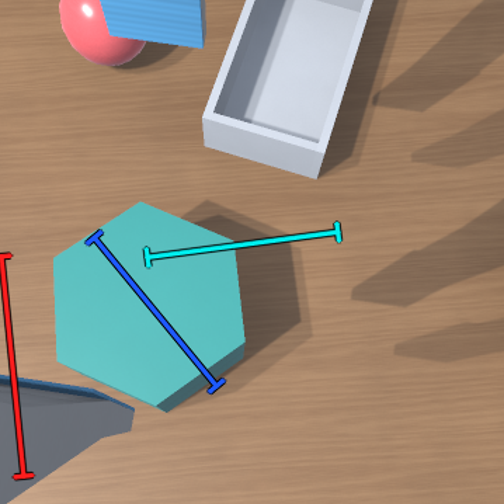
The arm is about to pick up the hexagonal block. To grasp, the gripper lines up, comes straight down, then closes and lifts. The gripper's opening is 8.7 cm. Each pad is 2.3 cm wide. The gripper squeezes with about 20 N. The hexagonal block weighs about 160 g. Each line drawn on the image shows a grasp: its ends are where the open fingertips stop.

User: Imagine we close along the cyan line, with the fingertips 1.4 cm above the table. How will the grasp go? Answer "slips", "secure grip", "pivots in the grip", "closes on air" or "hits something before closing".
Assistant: hits something before closing
